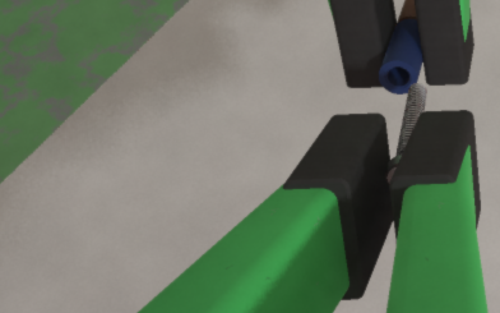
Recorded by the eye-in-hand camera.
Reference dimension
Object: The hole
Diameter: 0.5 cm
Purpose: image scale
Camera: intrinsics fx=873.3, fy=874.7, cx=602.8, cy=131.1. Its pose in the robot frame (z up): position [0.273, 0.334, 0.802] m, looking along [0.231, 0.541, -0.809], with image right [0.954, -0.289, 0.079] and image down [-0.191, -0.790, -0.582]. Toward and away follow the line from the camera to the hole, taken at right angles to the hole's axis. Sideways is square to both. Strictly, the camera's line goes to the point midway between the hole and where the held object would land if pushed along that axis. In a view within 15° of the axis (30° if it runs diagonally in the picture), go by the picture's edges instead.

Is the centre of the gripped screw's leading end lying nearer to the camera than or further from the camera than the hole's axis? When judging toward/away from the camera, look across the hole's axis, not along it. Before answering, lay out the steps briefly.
Leading end at (417, 90), hole at (398, 77)
Gap along the axis ≈ 11.9 mm
Pushed straight in, it lands at (424, 64)
Its miss has a component of 20.4 px nearer to the camera
Scale that way ≈ 3.88 px/mm
Offset = 20.4 / 3.88 = 5.3 mm
Final answer: nearer

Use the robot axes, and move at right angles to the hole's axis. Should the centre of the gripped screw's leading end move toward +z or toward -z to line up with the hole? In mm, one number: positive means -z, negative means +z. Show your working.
Move to the right ≈ -4.8 mm, along [0.89, -0.37, -0.27]
Move further from the camera ≈ 5.3 mm, along [-0.38, -0.27, -0.89]
z: -4.8 × -0.27 + 5.3 × -0.89 = -3.4 mm
Final answer: +3.4

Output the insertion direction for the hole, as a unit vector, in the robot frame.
[0.25, 0.89, -0.38]

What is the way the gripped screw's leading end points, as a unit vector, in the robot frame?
[0.20, 0.90, -0.39]

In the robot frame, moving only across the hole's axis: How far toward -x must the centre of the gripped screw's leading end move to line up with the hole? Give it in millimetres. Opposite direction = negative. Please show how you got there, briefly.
Move to the right ≈ -4.8 mm, along [0.89, -0.37, -0.27]
Move further from the camera ≈ 5.3 mm, along [-0.38, -0.27, -0.89]
x: -4.8 × 0.89 + 5.3 × -0.38 = -6.3 mm
Final answer: +6.3

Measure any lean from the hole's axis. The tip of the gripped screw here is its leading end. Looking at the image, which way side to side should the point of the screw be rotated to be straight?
Right

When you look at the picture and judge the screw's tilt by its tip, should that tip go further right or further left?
The tip should go further right.

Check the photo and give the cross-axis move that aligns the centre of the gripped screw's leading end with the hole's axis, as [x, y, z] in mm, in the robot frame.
[-6.3, 0.3, -3.4]

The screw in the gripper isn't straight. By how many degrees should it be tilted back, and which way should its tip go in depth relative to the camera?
2°, tip toward the camera

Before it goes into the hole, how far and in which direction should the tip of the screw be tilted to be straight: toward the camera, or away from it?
2° toward the camera
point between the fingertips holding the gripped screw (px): (407, 164)
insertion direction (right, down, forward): [-0.05, -0.53, 0.84]
